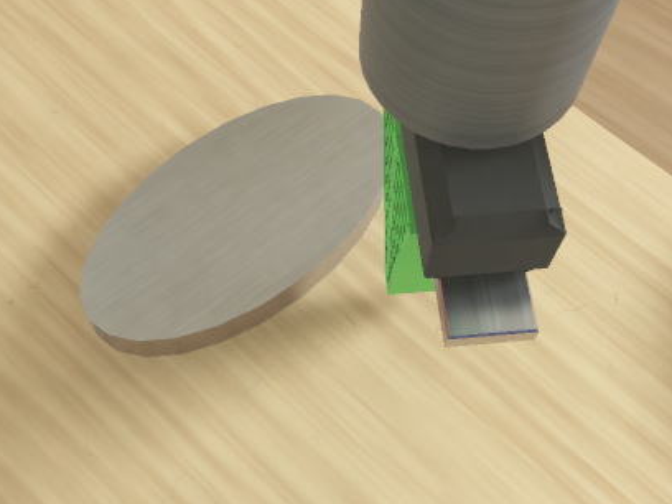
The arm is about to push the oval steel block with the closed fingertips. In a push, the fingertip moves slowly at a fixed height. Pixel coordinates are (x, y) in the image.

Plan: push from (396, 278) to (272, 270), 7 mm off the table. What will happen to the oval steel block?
It slides, and turns clockwise by about 15° (seen from above).
